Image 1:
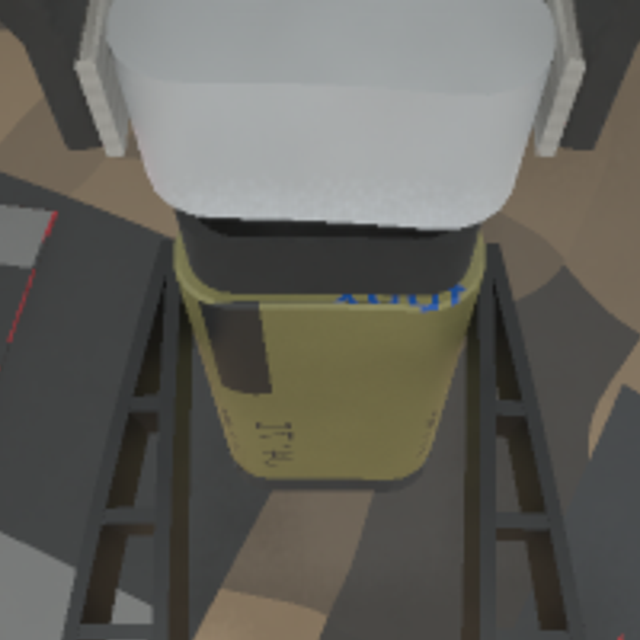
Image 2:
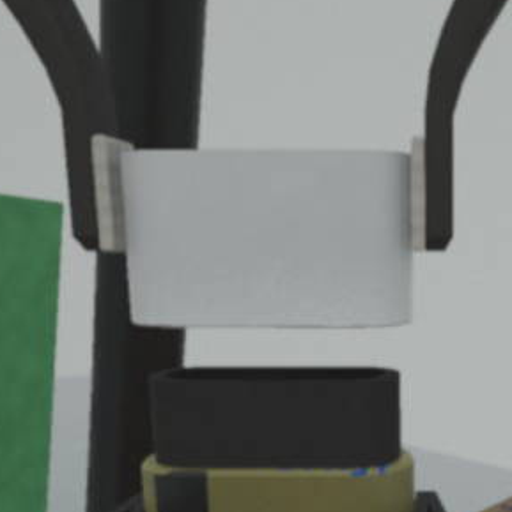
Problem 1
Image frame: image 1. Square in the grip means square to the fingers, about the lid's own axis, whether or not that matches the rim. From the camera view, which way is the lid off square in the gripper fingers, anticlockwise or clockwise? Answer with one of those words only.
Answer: clockwise
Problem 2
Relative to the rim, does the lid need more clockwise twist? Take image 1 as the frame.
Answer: No.
